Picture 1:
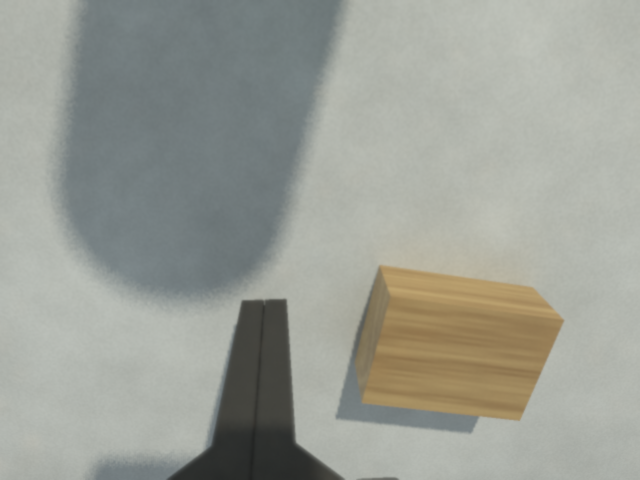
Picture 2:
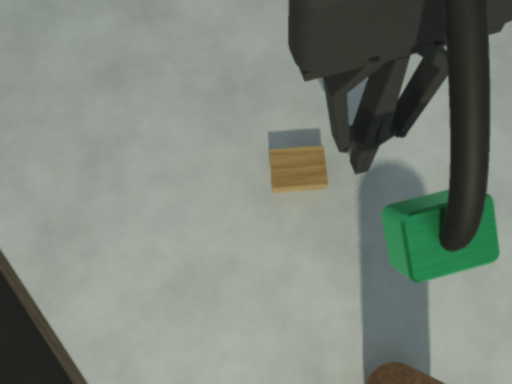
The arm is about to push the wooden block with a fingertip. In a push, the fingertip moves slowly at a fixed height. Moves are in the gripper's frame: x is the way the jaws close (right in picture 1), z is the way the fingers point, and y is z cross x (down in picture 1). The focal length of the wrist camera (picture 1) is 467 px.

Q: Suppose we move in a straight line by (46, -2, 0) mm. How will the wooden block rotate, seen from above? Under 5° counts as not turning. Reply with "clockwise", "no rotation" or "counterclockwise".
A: clockwise

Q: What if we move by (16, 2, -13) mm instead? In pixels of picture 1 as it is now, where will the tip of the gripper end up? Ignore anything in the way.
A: (334, 366)
